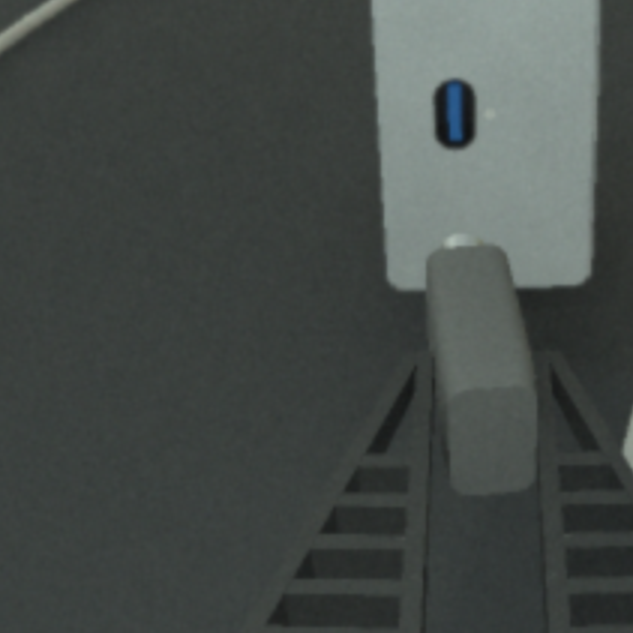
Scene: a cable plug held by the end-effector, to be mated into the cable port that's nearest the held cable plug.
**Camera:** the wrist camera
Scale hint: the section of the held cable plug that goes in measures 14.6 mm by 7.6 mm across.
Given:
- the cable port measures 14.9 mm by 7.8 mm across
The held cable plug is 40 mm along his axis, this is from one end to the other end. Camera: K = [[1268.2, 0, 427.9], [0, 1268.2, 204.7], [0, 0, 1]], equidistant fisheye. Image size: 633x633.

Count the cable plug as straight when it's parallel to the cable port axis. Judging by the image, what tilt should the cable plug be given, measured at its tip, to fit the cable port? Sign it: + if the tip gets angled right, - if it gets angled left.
4°
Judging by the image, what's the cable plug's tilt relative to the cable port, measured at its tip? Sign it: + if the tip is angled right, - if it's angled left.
-4°
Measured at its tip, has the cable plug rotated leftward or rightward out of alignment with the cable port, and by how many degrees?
Leftward, 4°
